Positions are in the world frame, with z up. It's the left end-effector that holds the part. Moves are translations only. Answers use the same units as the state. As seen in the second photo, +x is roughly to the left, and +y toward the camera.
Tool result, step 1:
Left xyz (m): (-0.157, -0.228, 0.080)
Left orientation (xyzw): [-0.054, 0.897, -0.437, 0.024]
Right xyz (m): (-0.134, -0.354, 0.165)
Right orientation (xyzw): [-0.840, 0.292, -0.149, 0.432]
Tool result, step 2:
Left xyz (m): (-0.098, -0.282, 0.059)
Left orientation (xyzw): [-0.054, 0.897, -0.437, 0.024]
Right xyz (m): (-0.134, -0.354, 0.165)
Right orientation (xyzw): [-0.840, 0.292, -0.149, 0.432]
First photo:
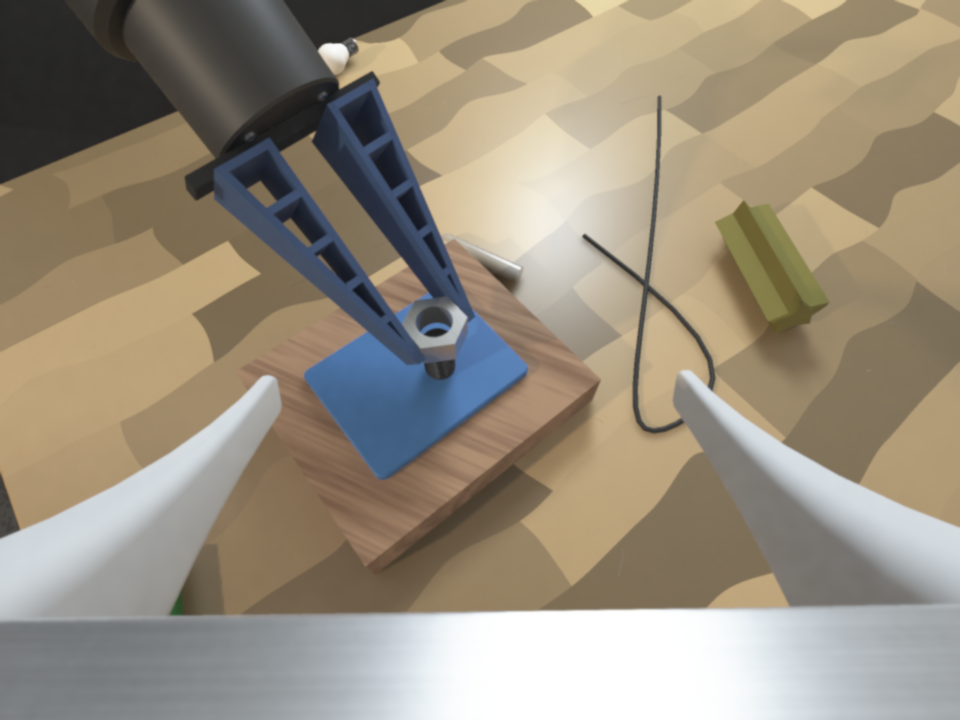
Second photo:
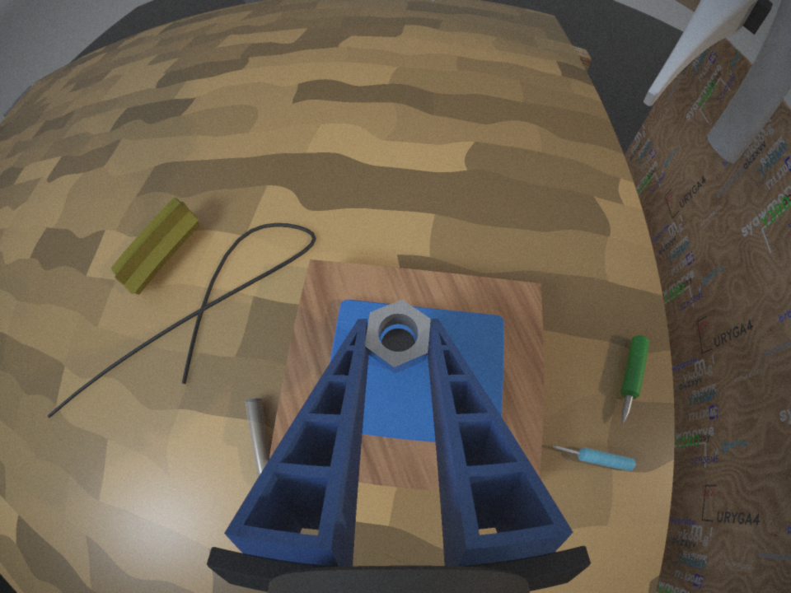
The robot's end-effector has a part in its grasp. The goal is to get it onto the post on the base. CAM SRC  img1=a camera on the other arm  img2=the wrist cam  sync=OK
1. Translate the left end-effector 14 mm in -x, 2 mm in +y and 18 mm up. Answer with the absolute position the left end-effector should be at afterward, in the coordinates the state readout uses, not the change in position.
(-0.112, -0.280, 0.077)
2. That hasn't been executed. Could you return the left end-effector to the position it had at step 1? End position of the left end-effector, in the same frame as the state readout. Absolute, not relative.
(-0.157, -0.228, 0.080)
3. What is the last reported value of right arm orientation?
[-0.840, 0.292, -0.149, 0.432]
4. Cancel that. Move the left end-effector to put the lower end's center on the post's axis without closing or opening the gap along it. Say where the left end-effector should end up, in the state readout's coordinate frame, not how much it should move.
(-0.098, -0.282, 0.059)
